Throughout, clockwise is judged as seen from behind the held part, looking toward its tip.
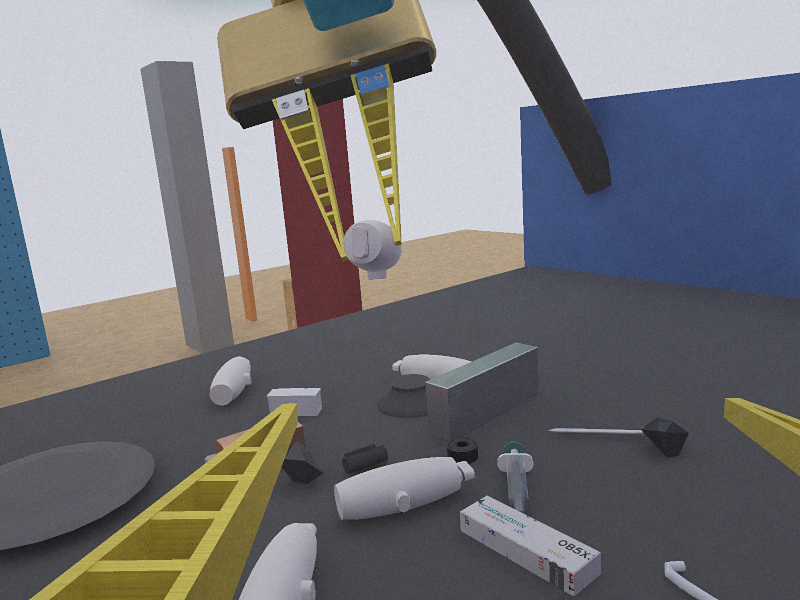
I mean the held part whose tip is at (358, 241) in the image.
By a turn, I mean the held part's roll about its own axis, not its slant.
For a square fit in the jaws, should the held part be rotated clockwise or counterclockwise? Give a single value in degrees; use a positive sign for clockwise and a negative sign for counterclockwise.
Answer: +13
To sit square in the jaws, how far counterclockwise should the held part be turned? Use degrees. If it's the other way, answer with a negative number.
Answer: -13
